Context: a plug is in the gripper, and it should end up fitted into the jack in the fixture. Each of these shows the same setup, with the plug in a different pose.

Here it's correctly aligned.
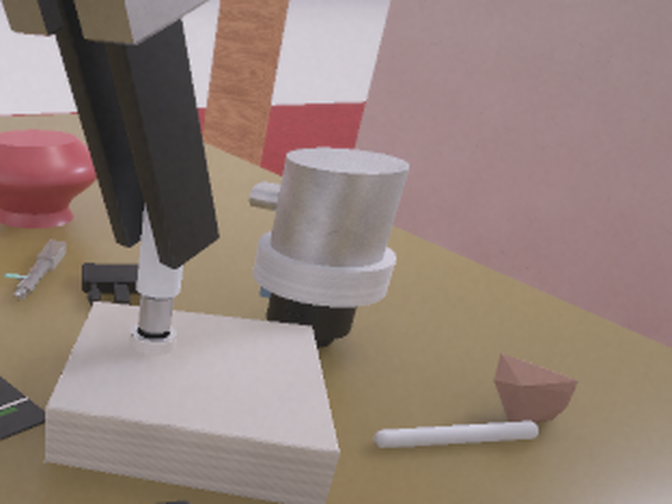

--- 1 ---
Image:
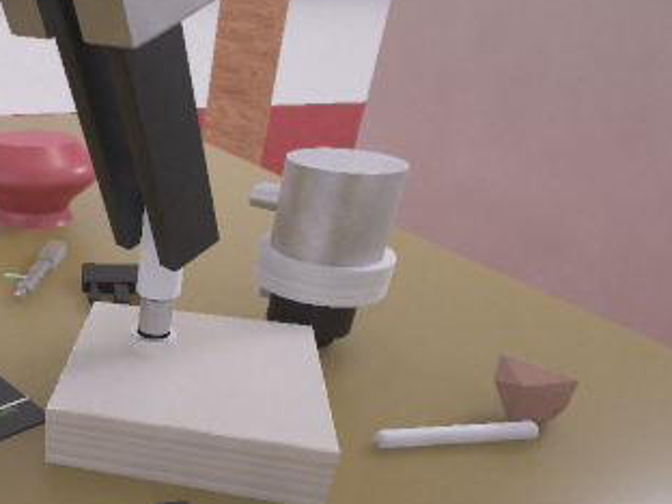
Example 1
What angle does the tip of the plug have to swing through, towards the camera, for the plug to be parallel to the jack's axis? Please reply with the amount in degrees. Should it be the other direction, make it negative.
-0.1

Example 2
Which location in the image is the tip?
x=153, y=331

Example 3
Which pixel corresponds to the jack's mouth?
x=153, y=332

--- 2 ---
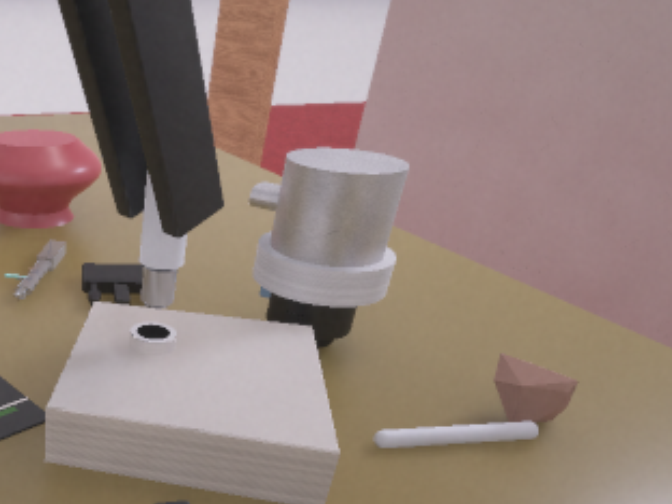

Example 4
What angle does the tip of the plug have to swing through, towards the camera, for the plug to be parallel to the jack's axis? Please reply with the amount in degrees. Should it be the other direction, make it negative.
-0.1

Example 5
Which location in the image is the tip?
x=156, y=303

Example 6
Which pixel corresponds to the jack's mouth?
x=153, y=332

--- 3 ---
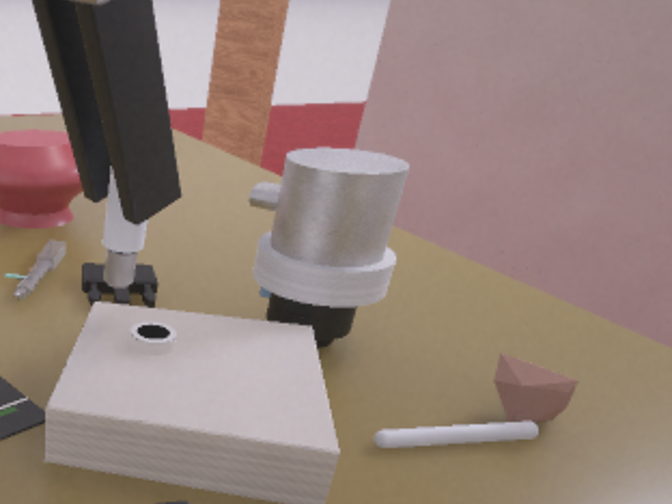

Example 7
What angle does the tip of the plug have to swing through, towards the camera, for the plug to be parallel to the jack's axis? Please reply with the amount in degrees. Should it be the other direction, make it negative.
3.3

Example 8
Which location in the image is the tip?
x=117, y=283

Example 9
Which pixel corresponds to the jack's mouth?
x=153, y=332

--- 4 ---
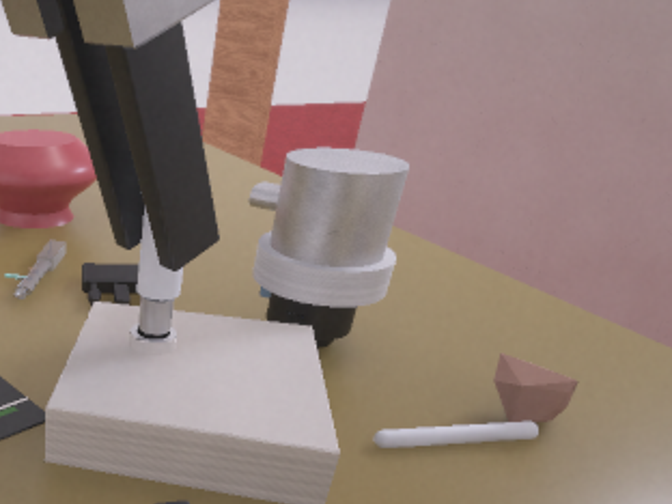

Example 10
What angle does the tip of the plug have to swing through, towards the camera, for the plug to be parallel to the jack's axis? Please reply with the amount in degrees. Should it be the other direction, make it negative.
0.0

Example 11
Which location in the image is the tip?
x=153, y=331

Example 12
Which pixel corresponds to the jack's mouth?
x=153, y=332

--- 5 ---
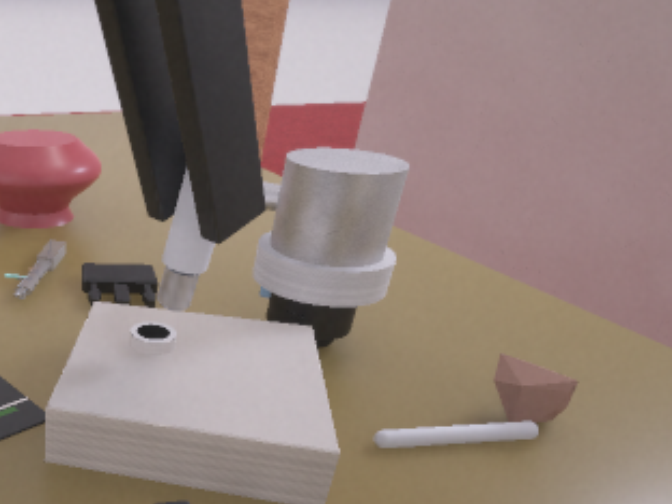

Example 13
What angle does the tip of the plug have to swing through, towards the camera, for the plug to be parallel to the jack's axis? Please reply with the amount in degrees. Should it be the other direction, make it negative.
2.1

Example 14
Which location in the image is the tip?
x=172, y=305

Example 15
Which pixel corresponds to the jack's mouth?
x=153, y=332

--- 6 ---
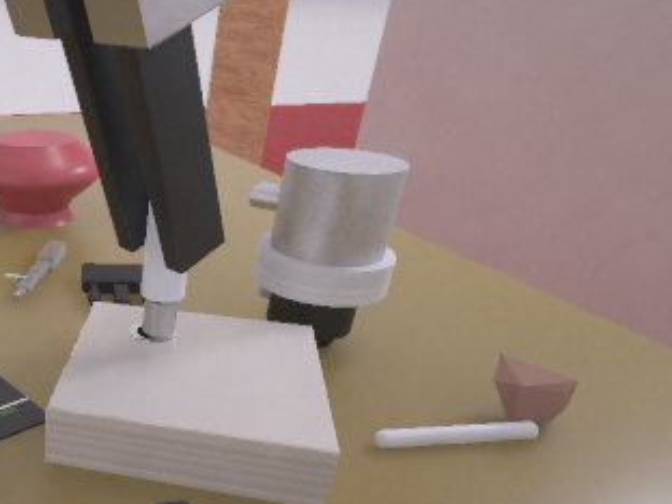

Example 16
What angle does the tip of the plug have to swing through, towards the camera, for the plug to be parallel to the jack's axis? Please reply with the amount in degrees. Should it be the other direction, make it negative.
0.0

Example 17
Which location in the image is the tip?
x=157, y=334

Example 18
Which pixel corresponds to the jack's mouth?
x=153, y=332

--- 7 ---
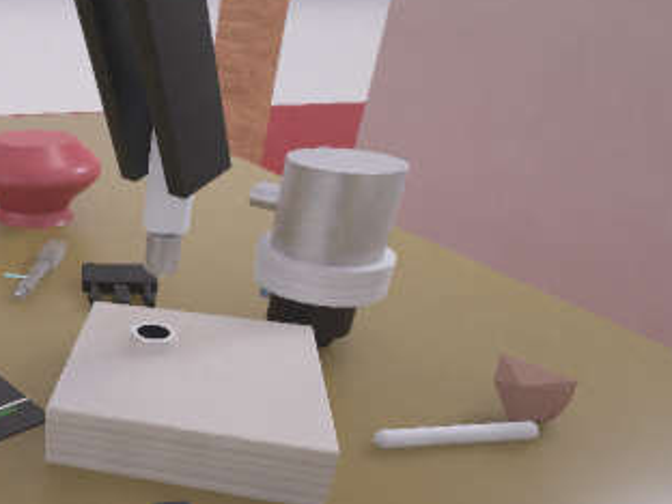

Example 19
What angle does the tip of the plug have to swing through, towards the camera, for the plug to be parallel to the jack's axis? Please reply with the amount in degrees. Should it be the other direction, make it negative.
-0.4

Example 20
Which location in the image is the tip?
x=160, y=271

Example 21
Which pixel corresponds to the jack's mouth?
x=153, y=332
